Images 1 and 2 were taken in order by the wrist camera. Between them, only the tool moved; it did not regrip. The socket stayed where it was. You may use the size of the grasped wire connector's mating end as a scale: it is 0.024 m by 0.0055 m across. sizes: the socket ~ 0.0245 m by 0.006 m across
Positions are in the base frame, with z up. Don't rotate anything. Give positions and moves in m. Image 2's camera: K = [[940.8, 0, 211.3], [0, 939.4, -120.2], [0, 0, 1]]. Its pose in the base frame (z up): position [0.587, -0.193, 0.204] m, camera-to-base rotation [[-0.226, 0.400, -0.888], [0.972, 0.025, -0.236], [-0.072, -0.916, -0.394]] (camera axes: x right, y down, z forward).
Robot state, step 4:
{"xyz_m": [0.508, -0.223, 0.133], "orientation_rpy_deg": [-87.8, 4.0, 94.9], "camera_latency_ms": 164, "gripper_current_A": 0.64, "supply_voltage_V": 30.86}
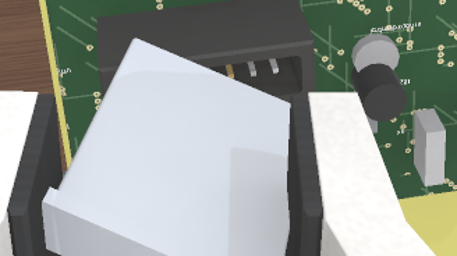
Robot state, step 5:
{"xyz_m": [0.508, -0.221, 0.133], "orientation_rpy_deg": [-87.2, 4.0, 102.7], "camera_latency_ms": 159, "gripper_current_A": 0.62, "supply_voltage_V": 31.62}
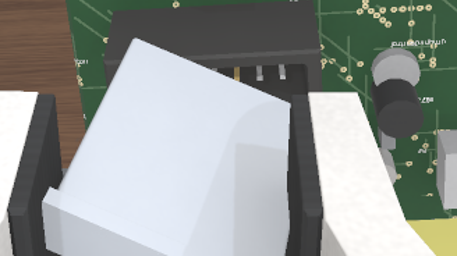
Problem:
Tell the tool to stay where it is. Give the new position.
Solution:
[0.508, -0.221, 0.133]

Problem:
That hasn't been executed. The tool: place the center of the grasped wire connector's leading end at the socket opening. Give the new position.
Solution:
[0.505, -0.222, 0.131]
